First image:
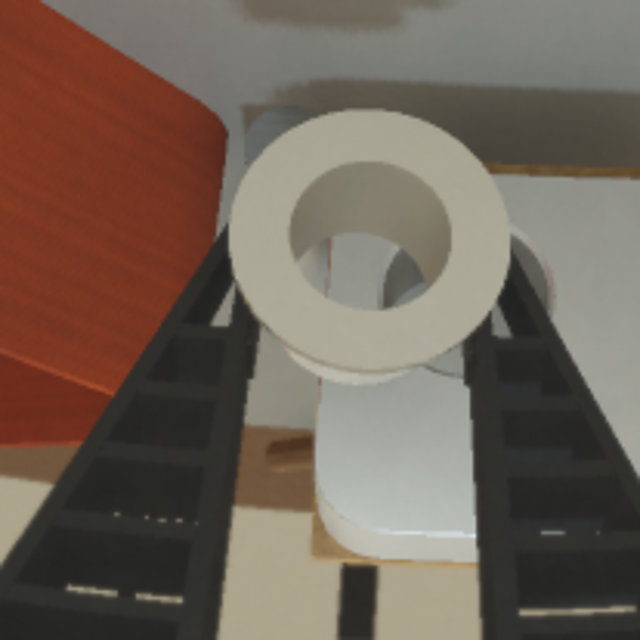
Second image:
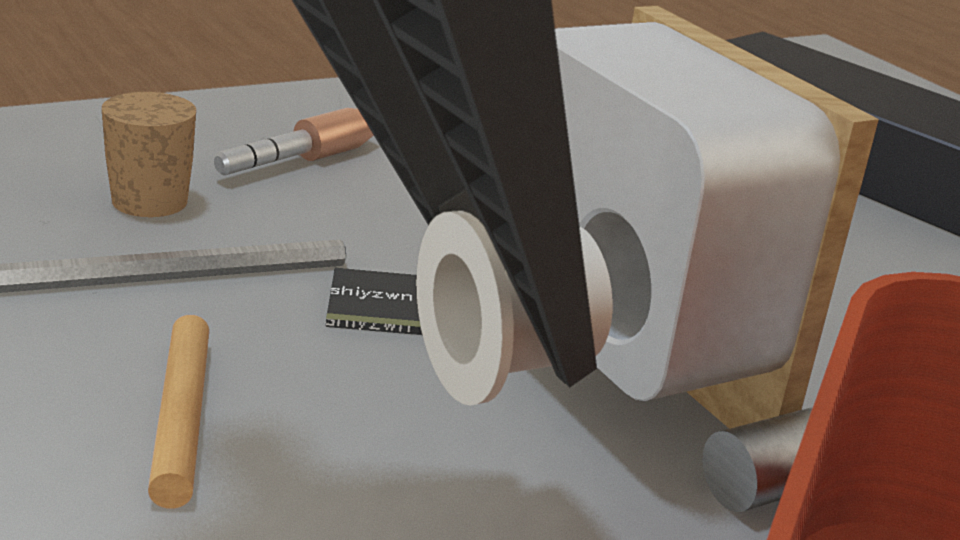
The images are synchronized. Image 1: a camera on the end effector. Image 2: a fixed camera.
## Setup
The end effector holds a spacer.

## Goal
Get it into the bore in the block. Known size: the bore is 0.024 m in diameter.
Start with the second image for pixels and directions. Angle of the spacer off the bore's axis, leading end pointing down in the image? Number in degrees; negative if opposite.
2
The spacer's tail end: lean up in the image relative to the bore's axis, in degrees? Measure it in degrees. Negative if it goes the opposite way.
2
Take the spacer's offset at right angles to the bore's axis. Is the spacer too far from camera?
No
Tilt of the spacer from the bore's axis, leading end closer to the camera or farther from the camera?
Closer
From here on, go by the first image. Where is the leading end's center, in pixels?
[357, 297]
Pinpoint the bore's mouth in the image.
[466, 293]
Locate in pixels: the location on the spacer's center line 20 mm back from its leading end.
[369, 240]
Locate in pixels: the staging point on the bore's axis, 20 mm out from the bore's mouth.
[480, 242]
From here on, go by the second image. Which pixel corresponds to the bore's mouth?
[609, 276]
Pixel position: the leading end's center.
[575, 292]
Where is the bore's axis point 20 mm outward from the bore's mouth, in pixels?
[517, 292]
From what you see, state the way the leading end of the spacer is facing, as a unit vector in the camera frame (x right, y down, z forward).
[0.89, -0.12, 0.43]
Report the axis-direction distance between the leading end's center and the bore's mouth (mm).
18.9 mm
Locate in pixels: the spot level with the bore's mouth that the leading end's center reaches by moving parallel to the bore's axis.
[665, 275]
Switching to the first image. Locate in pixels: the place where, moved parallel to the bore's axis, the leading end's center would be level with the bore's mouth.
[356, 340]
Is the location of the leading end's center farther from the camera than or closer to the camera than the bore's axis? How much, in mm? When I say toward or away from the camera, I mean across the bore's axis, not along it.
Closer, 9.5 mm
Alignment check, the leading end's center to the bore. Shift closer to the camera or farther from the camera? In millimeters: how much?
Farther, 9.5 mm
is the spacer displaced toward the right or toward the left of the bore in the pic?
toward the left
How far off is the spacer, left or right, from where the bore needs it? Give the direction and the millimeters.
14.3 mm left
